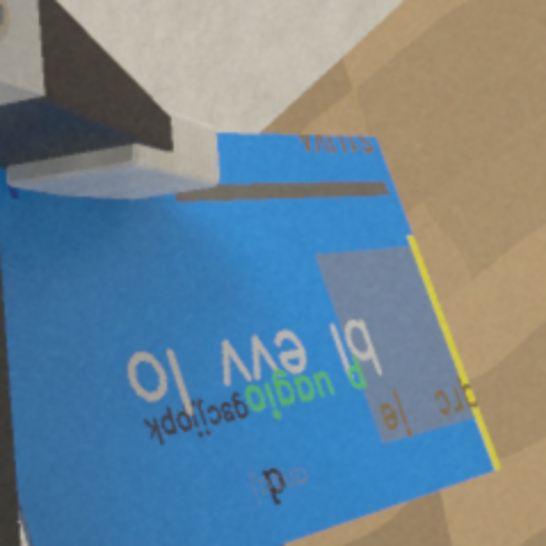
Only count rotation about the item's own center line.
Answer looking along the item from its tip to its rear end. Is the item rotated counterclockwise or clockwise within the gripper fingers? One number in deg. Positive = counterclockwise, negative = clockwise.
-16.1
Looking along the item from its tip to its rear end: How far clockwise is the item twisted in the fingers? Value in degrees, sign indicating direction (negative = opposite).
16.1
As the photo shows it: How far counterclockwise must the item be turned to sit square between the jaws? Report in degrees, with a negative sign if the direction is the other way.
-16.1
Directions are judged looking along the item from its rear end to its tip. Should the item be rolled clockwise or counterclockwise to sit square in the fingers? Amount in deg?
clockwise, 16.1°
